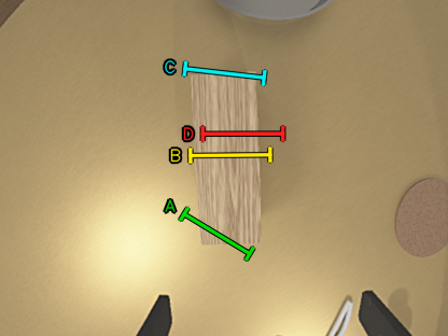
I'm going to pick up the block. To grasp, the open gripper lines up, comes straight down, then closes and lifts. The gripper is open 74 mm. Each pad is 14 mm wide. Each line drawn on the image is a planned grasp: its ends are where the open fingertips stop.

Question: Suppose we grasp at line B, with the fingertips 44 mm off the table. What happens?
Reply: It's held firmly, and lifts cleanly.
